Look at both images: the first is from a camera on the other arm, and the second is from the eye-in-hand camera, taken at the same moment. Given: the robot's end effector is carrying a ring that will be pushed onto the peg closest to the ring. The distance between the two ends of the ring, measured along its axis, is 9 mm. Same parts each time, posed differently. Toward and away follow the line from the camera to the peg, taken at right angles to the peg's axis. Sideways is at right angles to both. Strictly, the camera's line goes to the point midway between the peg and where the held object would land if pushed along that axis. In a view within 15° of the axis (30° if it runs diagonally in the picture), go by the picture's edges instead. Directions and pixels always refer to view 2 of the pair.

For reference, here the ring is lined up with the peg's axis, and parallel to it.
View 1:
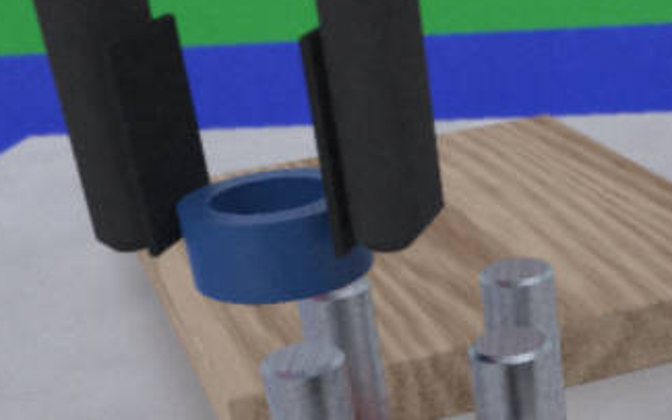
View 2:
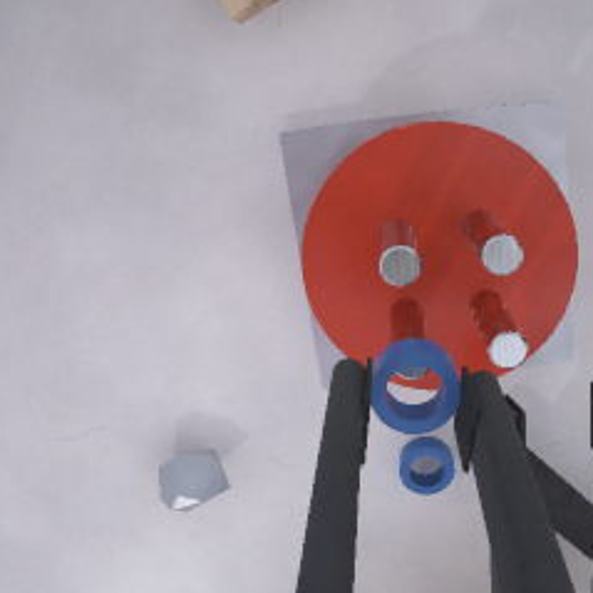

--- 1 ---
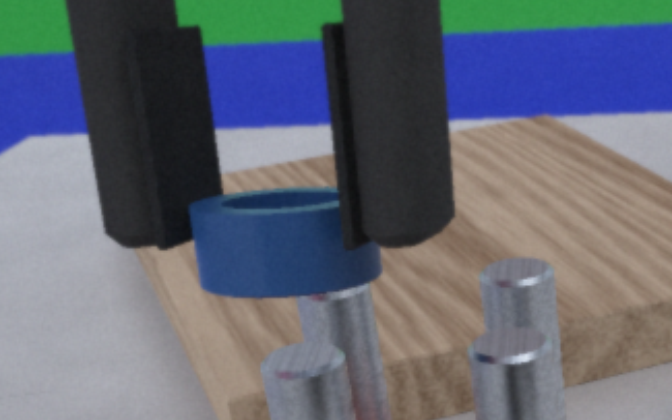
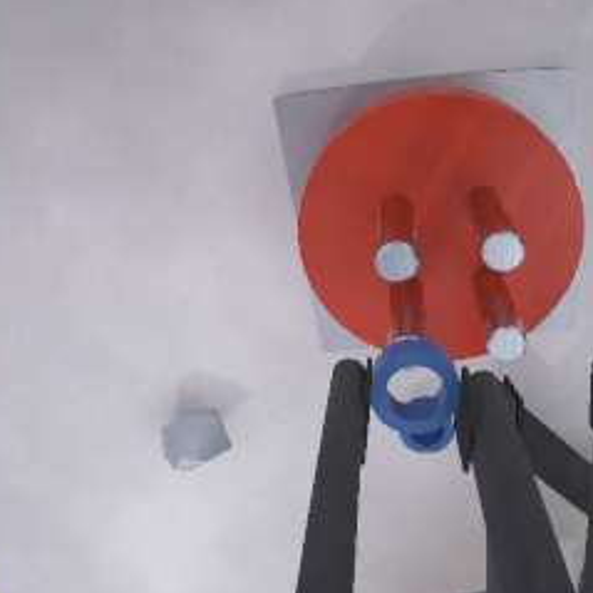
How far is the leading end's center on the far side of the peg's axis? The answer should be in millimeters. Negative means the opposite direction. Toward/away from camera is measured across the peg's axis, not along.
0.8

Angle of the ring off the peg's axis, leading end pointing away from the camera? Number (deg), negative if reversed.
9
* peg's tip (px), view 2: (408, 354)
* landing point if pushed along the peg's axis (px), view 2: (412, 357)
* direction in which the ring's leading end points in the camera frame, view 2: [0.02, -0.46, 0.89]

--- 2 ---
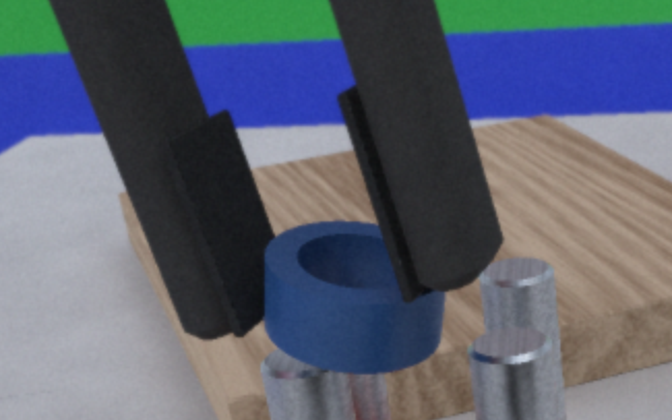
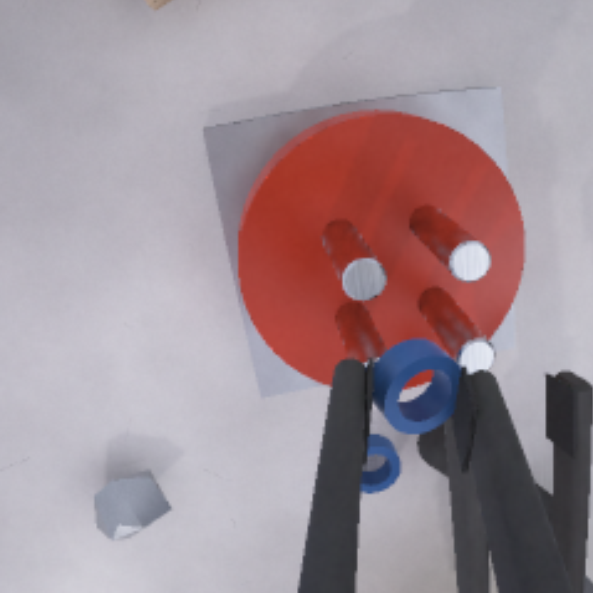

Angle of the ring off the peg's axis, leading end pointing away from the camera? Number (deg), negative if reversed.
-9
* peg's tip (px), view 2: (378, 378)
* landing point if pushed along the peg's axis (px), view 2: (405, 372)
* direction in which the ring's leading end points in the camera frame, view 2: [-0.40, -0.53, 0.75]

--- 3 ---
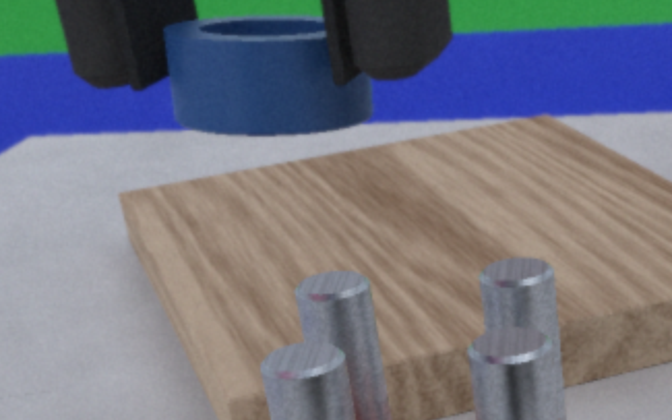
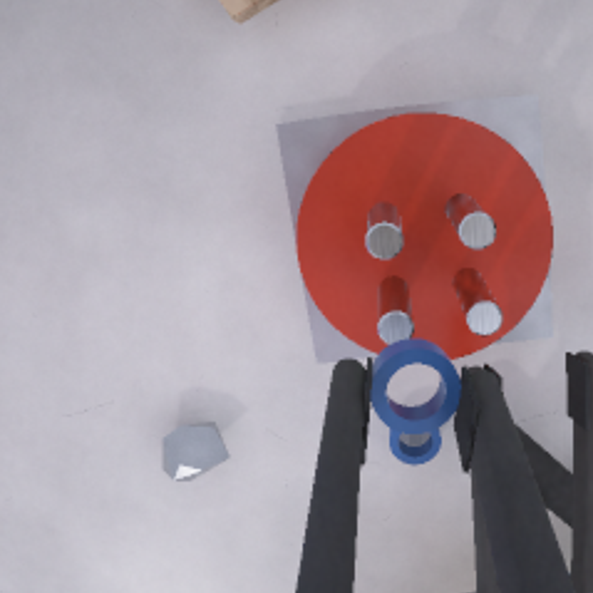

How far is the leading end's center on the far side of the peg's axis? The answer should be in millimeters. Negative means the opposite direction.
3.3

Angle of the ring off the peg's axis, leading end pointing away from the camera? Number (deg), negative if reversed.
4
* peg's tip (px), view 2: (396, 329)
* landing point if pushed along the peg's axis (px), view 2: (407, 339)
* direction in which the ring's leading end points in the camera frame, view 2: [-0.05, -0.39, 0.92]

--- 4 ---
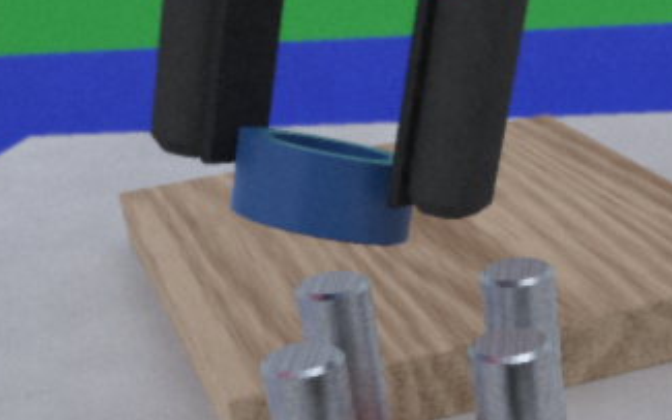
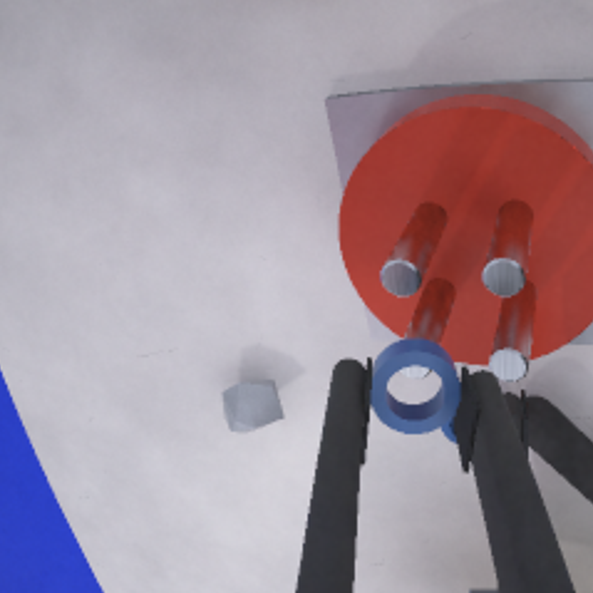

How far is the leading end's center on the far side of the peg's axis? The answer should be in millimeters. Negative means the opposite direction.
-6.9

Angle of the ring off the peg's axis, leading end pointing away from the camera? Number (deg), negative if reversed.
17
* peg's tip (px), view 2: (413, 364)
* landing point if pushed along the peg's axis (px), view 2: (425, 346)
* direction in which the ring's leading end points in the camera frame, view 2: [0.02, -0.46, 0.89]

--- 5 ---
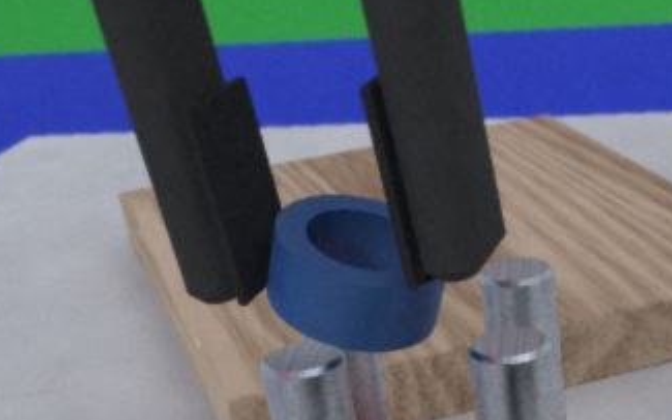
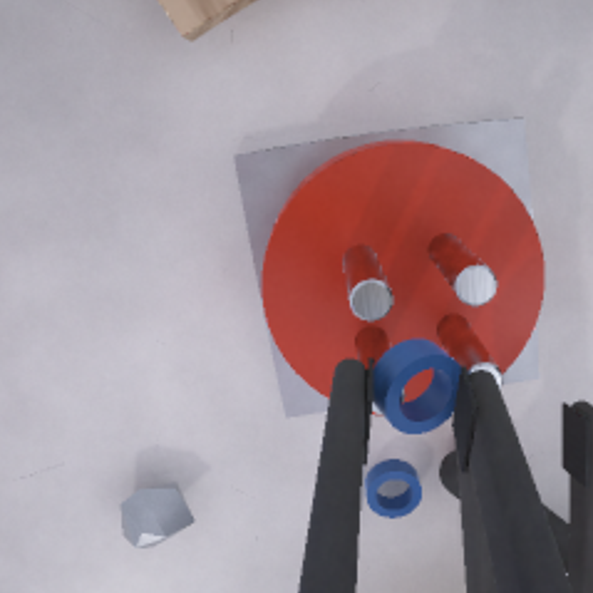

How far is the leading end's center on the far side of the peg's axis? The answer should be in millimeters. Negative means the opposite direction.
-5.4

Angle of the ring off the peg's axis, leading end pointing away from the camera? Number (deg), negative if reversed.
-12
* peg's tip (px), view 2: (385, 397)
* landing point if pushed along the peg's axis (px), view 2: (406, 371)
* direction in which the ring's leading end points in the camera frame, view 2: [-0.41, -0.51, 0.75]
